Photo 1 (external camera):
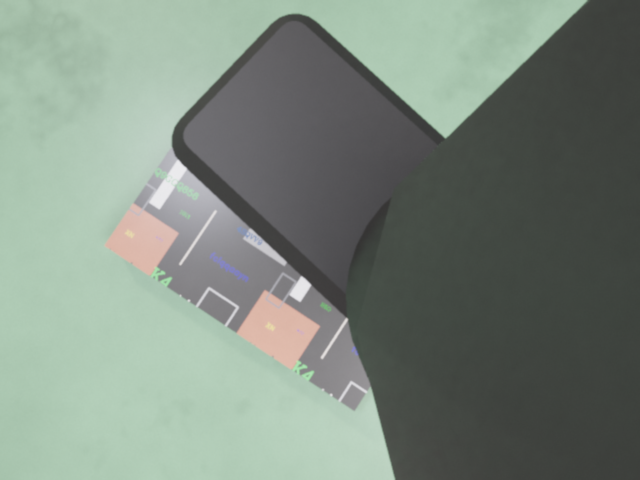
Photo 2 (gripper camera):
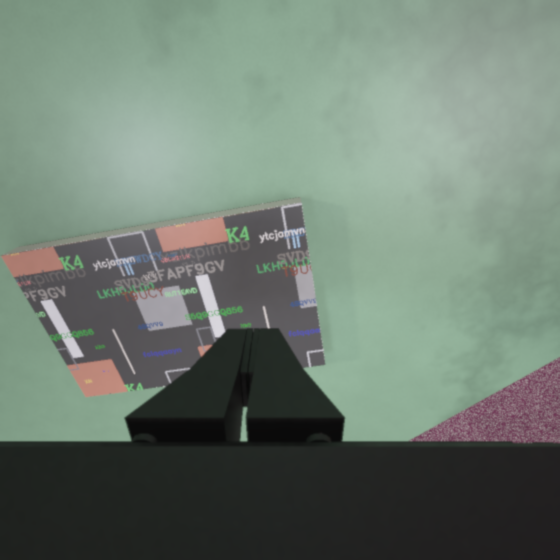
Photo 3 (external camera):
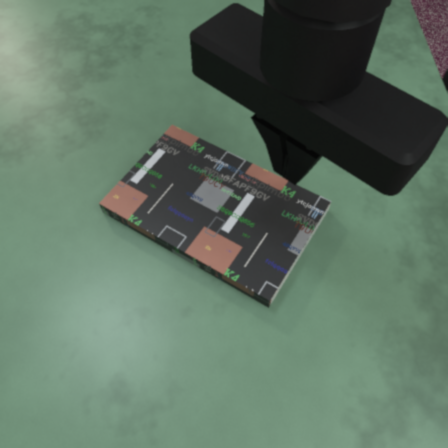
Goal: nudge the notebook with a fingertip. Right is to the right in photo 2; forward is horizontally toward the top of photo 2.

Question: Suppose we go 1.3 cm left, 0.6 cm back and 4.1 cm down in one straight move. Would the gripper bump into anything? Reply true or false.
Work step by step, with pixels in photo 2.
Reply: Path of the gripper's tip: (254, 343) to (233, 299)
Height above the table: 6.7 cm to 2.6 cm
Nothing is in the way.
Answer: false
